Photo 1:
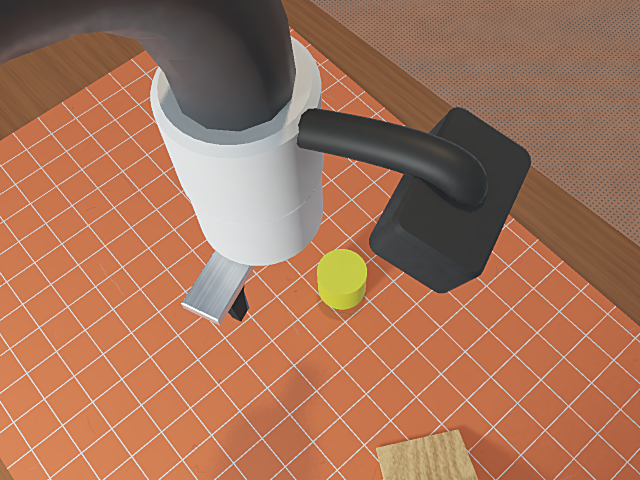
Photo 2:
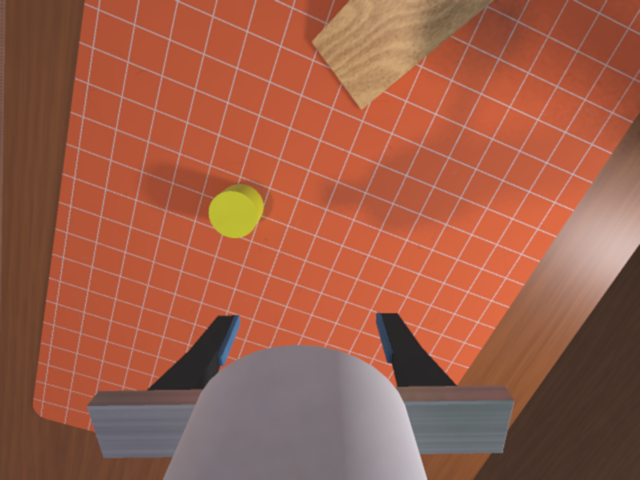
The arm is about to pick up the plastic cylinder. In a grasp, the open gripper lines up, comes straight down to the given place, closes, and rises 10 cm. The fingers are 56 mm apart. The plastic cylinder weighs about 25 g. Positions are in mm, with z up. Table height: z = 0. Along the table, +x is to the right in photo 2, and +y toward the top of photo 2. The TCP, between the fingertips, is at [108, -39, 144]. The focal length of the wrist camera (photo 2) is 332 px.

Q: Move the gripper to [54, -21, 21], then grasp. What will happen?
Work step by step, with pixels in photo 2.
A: Open fingertips: [203, 205] and [279, 203]
Their height above the table: 21 mm
Way in: clear.
The fingers overlap it by 7 mm from their tips.
Width at the pads: 33 mm
Once gripped, the pads press on it about 15° from head-on.
Weight: about 25 g
Center of mass: [237, 210], 6 mm horizontally from the middle of where it's gripped
The pads can hold that.
Answer: It's held firmly, and lifts cleanly.
